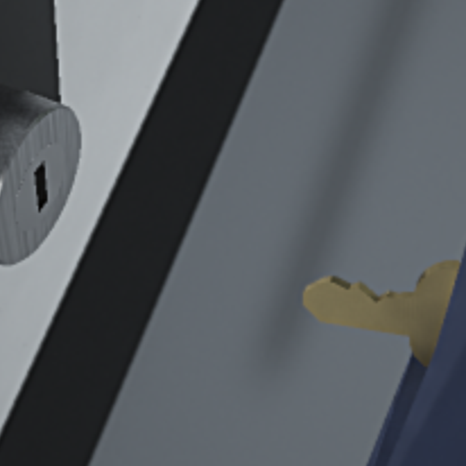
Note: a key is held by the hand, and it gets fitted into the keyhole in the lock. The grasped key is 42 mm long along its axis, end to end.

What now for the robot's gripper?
Tilt the key's tail end 9° down in the image and 17° away from the camera, pivoting on its leading end. Roll it 18° counterclockwise, as seen from its tail end. Shift the key 3 mm up in the image and 2 mm towards the camera. Then guide it straight in.
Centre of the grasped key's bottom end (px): [305, 295]
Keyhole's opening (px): [41, 187]
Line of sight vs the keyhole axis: 70°
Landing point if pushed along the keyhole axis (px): [39, 205]
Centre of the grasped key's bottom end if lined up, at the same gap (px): [311, 279]
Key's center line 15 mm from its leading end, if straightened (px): [384, 322]
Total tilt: 19°
